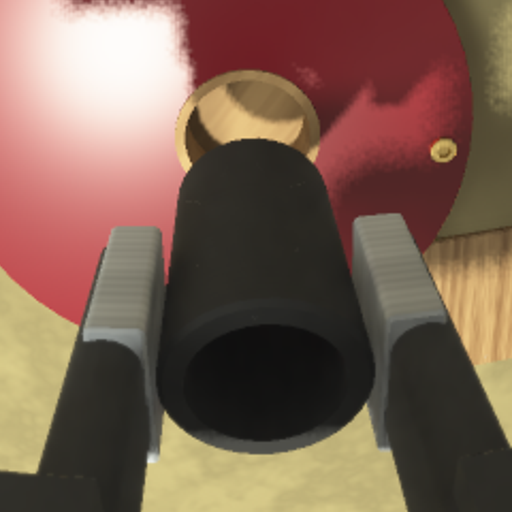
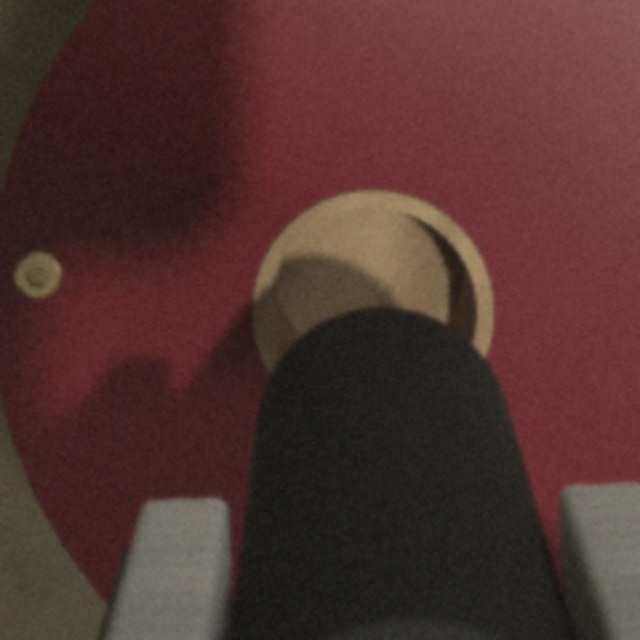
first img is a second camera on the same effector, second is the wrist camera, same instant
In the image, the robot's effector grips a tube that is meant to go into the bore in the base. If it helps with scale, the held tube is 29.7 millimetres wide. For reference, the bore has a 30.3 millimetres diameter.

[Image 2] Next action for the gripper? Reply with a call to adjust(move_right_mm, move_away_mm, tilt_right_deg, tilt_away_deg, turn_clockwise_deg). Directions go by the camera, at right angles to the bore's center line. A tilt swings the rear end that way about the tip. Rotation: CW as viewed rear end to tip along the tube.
adjust(0.0, 0.1, 0, 0, 0)
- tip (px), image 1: [252, 205]
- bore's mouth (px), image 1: [247, 138]
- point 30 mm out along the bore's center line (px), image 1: [251, 193]
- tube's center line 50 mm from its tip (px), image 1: [264, 357]
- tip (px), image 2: [382, 434]
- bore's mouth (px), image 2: [373, 312]
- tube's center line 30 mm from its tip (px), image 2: [396, 598]
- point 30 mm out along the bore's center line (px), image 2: [381, 412]
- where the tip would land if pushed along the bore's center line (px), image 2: [373, 311]
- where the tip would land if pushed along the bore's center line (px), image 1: [247, 138]
